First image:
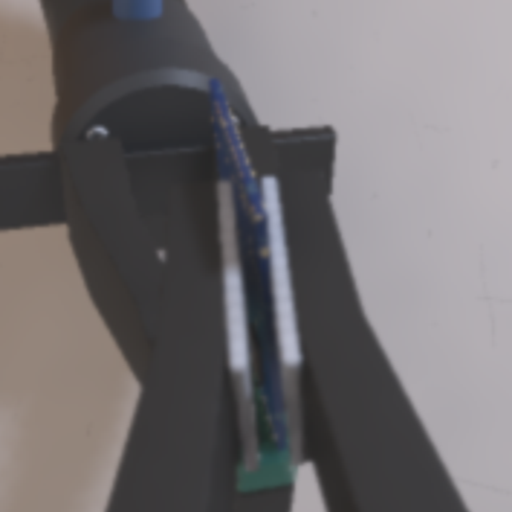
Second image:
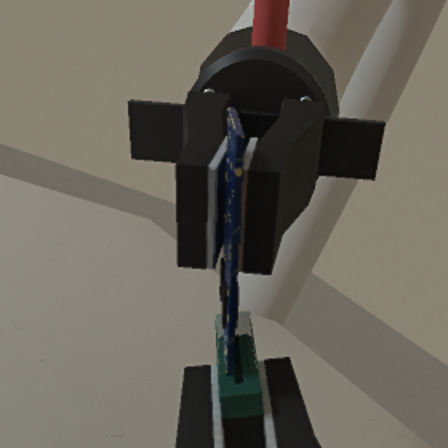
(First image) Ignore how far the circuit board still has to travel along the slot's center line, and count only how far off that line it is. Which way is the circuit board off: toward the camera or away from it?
Toward the camera, 2 mm.

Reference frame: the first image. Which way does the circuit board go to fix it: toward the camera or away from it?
Away from the camera, 2 mm.

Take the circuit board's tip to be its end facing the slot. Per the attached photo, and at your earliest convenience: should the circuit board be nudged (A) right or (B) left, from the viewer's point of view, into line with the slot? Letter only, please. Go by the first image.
B

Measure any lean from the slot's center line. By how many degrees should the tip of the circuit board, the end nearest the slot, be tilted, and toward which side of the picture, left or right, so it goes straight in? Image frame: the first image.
7° to the left

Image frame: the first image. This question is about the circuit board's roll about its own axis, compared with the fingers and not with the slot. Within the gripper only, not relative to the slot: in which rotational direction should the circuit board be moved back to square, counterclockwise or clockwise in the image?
Clockwise

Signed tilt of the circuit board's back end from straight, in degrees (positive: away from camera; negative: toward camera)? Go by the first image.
-2°

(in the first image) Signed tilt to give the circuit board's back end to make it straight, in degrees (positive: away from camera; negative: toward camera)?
+2°

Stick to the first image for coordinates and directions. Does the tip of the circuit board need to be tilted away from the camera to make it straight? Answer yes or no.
no
